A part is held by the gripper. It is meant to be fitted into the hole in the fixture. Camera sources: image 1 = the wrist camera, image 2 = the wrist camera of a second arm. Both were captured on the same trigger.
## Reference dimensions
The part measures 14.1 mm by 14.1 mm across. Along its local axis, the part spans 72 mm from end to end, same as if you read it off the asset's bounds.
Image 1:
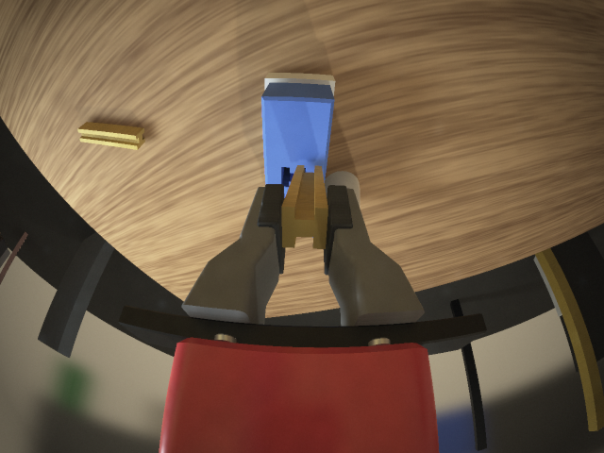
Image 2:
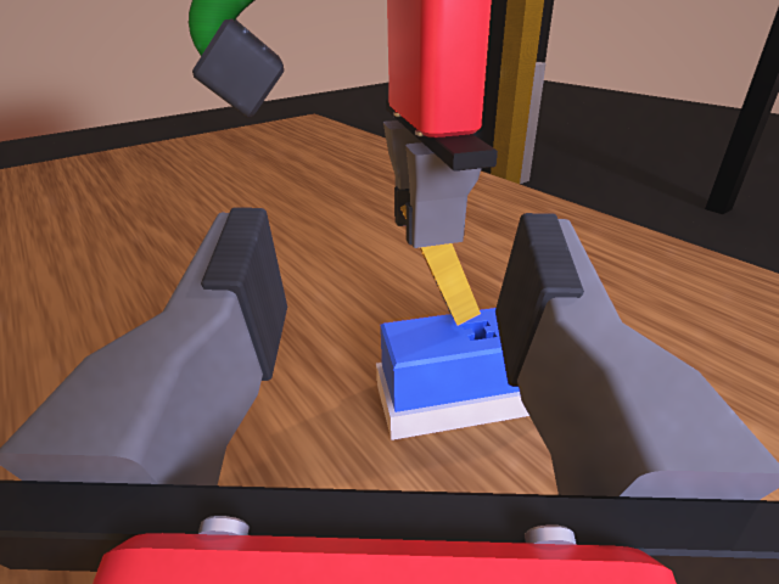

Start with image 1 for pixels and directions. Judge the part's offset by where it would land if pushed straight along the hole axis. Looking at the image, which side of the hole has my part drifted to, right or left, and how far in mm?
Right, 9.3 mm
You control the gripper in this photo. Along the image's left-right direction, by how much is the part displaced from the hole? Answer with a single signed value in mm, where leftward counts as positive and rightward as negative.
-9.3 mm
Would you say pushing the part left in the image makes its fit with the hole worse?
No
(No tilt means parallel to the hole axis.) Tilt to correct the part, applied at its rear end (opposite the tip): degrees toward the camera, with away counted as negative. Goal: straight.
-23°
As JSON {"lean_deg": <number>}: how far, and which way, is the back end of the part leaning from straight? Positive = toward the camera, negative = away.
{"lean_deg": 23}
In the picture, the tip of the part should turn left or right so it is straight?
left
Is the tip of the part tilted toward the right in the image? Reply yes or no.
yes
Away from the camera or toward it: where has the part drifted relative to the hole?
Toward it
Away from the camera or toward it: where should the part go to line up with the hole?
Away from it
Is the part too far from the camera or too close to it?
Too close to the camera, by 5.6 mm.
